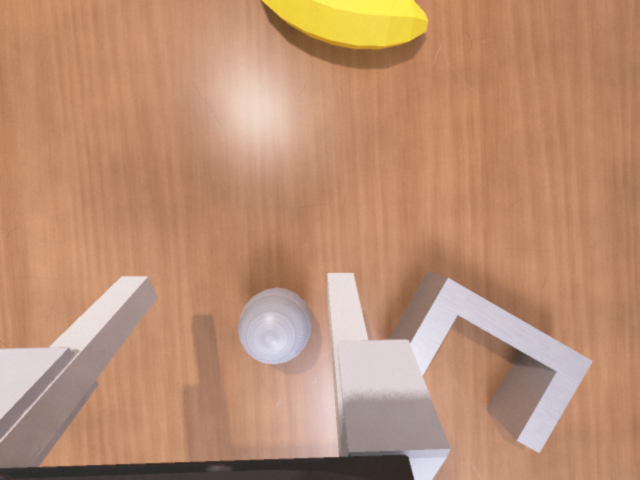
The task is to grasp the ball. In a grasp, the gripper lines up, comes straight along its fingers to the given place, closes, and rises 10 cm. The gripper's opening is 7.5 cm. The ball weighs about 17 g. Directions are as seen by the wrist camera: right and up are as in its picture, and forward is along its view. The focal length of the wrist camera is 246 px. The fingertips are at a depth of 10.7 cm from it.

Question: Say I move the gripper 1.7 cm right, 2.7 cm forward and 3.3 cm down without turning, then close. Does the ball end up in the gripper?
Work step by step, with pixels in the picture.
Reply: Open fingertips: [219, 337] and [357, 334]
Their height above the table: 1.5 cm
Way in: clear.
The fingers overlap it by 1.8 cm from their tips.
Width at the pads: 3.6 cm
Once gripped, the pads press on it about 10° from head-on.
Weight: about 17 g
Center of mass: [276, 324]
The pads can hold that.
Answer: Yes.

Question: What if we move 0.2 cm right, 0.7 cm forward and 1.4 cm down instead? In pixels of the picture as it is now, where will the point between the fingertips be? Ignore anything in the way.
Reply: [250, 312]

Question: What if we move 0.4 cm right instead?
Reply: [251, 284]

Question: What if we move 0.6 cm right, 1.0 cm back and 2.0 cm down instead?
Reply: [249, 340]

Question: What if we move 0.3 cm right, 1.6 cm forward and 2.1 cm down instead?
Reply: [258, 320]

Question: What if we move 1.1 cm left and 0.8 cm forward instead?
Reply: [222, 281]

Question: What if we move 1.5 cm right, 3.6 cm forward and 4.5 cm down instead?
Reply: [287, 351]

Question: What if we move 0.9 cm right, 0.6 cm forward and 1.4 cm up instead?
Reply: [265, 252]

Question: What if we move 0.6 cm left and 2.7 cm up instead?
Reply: [227, 223]
